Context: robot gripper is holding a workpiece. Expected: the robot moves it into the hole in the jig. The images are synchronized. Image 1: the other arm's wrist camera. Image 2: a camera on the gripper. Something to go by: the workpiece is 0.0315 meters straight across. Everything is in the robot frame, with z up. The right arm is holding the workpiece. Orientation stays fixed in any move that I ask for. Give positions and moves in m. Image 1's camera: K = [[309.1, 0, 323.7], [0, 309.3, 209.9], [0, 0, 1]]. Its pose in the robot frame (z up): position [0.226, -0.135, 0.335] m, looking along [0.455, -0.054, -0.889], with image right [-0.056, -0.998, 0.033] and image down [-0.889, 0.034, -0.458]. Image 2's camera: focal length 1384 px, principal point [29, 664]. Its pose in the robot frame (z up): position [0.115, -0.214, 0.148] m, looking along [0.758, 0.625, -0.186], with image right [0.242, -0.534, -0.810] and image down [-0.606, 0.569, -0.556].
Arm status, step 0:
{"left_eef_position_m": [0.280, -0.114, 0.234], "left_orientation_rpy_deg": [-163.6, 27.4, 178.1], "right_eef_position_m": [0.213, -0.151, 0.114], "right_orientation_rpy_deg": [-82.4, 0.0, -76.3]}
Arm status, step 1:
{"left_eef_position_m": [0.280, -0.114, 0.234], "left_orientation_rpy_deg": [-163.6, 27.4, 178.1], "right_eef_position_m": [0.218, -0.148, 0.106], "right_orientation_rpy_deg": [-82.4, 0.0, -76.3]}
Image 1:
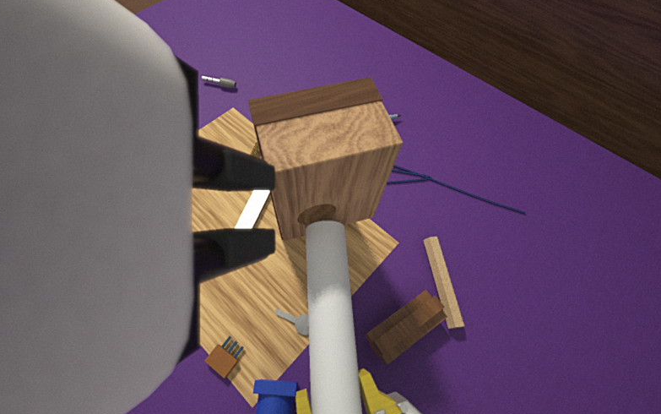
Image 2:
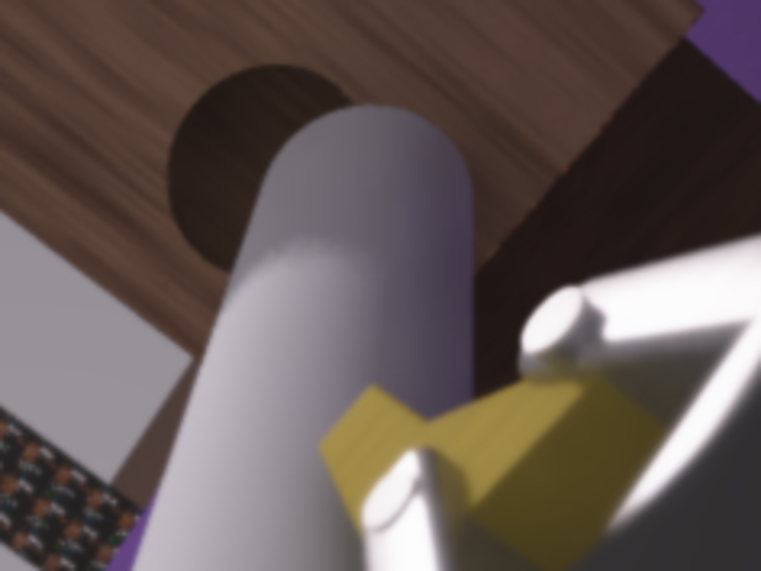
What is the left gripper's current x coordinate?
0.280

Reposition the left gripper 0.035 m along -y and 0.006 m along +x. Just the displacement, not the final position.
[0.006, -0.035, 0.000]
